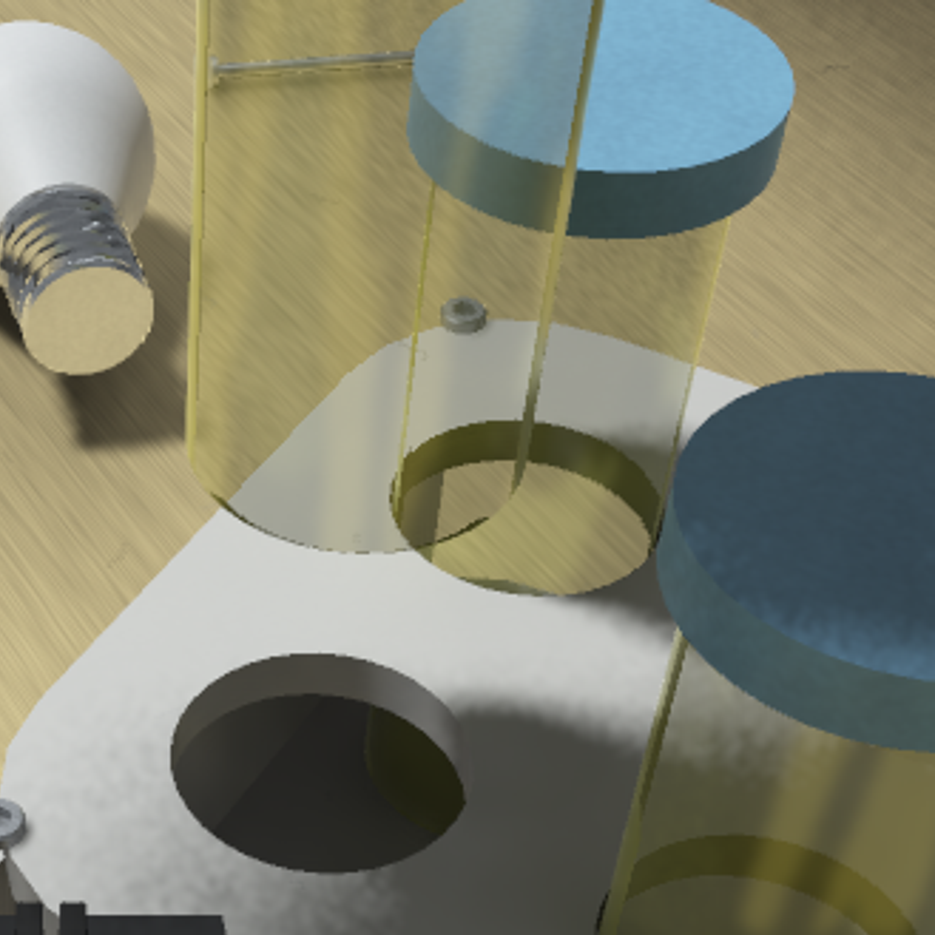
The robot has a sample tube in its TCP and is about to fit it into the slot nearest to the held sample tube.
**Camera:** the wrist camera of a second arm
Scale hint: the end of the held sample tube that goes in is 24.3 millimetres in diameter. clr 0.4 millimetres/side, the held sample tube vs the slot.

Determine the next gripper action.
It's lined up and straight, so slide it straight in.
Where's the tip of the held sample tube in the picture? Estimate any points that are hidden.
(354, 451)
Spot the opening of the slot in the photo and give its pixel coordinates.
(320, 758)
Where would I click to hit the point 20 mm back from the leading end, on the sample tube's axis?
(377, 211)
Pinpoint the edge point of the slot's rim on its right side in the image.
(473, 772)
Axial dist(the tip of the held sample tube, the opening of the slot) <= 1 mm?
No
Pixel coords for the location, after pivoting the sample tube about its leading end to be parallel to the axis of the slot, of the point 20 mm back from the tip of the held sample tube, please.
(377, 211)
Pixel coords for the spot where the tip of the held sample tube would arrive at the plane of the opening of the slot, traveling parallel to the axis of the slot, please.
(324, 759)
